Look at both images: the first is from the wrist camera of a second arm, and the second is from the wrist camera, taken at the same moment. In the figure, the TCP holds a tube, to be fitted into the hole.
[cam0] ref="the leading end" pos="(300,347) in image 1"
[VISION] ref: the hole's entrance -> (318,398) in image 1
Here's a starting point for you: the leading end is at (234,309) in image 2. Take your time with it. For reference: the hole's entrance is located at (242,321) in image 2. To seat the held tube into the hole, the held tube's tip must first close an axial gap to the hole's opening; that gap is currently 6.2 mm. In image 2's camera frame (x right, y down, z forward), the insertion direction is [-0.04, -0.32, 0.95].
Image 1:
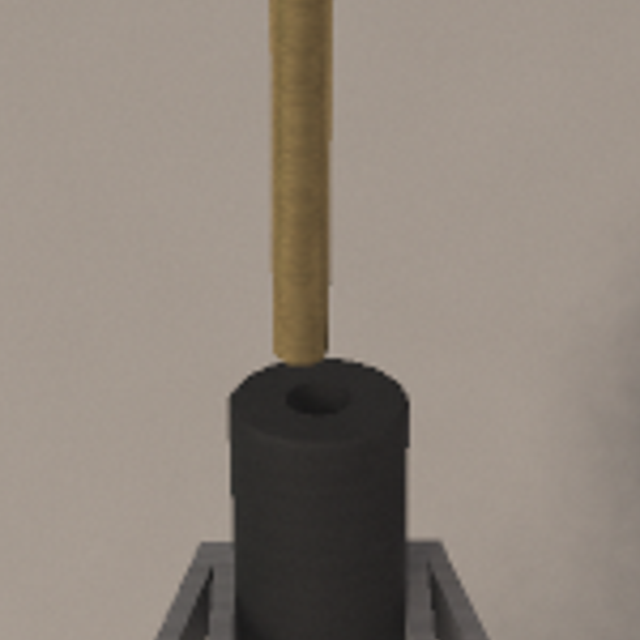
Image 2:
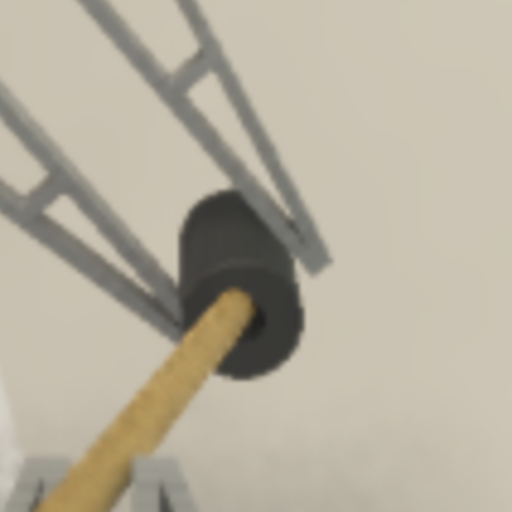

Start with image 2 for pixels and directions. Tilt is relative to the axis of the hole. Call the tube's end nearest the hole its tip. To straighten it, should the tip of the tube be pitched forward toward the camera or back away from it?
The tip should be pitched forward toward the camera.
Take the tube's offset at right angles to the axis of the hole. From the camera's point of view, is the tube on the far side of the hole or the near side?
The near side
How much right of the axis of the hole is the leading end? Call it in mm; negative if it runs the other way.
-0.8
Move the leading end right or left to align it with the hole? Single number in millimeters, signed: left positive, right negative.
-0.8
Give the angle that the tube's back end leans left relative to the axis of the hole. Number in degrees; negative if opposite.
7
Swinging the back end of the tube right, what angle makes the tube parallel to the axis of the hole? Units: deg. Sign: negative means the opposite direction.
7
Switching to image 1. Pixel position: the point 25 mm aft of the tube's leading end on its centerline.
(301,52)
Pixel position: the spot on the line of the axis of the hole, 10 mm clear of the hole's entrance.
(317,280)
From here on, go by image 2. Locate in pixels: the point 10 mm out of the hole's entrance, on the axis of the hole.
(245,349)
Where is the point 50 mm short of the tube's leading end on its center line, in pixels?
(168,392)
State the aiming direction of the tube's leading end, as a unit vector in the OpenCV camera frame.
[0.11, -0.17, 0.98]
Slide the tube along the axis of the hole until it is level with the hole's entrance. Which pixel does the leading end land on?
(232,292)
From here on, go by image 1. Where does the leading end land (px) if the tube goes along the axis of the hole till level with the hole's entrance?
(301,420)
